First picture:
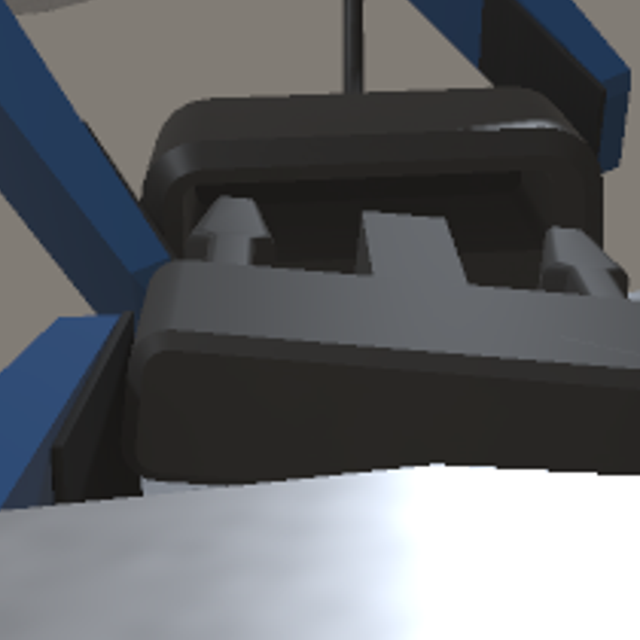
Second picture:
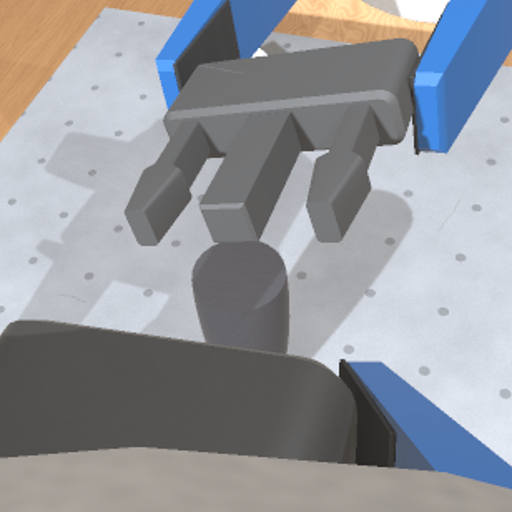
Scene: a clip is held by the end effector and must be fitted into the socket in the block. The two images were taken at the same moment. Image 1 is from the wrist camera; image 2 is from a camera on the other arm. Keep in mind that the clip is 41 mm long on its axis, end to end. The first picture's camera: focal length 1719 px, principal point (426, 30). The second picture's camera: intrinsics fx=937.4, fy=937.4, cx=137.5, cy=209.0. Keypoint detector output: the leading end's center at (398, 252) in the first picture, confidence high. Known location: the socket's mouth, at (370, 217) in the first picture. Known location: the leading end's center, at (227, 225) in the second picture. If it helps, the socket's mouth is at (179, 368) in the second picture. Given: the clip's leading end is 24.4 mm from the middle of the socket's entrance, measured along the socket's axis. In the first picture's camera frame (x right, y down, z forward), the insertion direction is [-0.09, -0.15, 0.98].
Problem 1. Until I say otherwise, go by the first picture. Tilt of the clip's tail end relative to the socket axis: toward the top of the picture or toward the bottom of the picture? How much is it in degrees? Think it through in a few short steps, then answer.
Leading end at (398, 252)
30 mm back along its center line: (426, 373)
If it were straight, that would be at (429, 372)
The difference has a component of 0.9 px toward the bottom of the picture
At about 13.75 px/mm, that's 0.9 / 13.75 = 0.1 mm
Its tail end leans asin(0.1 / 30) = 0° that way
Final answer: 0°
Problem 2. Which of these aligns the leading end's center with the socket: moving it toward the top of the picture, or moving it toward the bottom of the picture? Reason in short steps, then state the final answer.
Leading end at (398, 252), socket at (370, 217)
Gap along the axis ≈ 24.4 mm
Pushed straight in, it lands at (381, 185)
Its miss has a component of 32.2 px toward the top of the picture
Scale that way ≈ 9.64 px/mm
Offset = 32.2 / 9.64 = 3.3 mm
Final answer: Down
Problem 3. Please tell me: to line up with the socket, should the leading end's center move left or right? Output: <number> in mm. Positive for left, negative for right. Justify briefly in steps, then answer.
Leading end at (398, 252), socket at (370, 217)
Gap along the axis ≈ 24.4 mm
Pushed straight in, it lands at (381, 185)
Its miss has a component of 10.7 px right
Scale that way ≈ 9.89 px/mm
Offset = 10.7 / 9.89 = 1.1 mm
Final answer: 1.1
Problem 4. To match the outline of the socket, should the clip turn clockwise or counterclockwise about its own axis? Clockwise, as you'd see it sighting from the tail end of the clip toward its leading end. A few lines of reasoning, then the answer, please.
Across its leading end, its midline runs from (211, 235) to (581, 269)
Matched to the socket, that would run from (210, 261) to (583, 244)
So it's rolled about 8° clockwise
Final answer: Counterclockwise
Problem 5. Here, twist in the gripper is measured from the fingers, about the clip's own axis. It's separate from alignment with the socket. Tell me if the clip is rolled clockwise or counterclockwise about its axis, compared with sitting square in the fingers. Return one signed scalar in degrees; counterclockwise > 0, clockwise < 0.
-8
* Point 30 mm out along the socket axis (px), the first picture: (390, 310)
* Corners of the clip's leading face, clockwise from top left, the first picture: (215, 195), (586, 230), (576, 307), (207, 275)
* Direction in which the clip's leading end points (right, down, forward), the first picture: [-0.08, -0.15, 0.98]
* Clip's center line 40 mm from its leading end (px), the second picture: (303, 77)
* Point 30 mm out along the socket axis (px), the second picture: (250, 218)
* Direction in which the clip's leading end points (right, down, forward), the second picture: [-0.39, 0.63, -0.68]
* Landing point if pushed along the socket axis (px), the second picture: (165, 349)
